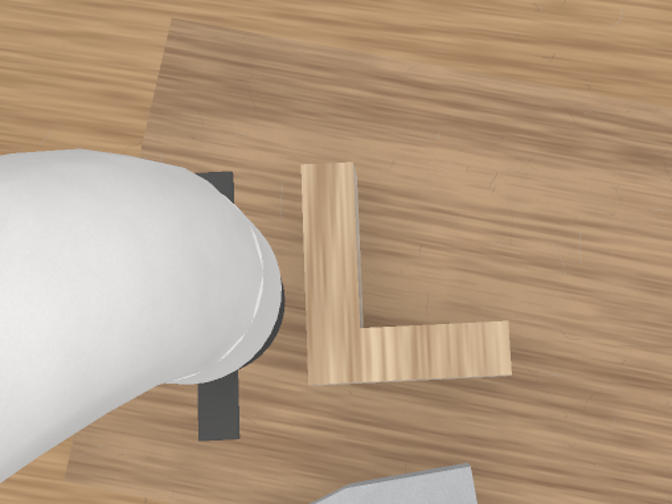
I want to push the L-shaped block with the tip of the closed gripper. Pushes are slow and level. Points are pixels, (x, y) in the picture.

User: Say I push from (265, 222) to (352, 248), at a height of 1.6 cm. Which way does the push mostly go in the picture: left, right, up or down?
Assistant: right

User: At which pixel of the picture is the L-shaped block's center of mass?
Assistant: (373, 306)

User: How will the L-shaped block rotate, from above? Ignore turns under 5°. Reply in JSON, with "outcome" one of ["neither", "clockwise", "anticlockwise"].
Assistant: {"outcome": "clockwise"}
